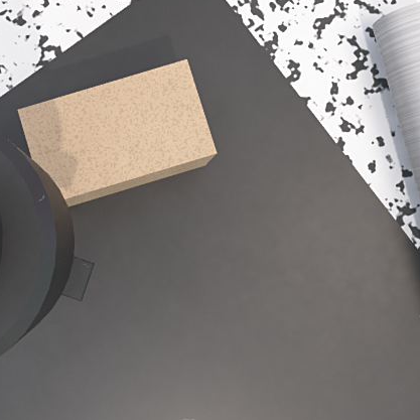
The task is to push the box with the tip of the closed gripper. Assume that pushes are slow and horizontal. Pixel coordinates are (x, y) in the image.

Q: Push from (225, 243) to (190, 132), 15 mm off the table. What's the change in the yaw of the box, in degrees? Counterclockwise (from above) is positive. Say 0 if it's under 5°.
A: 27
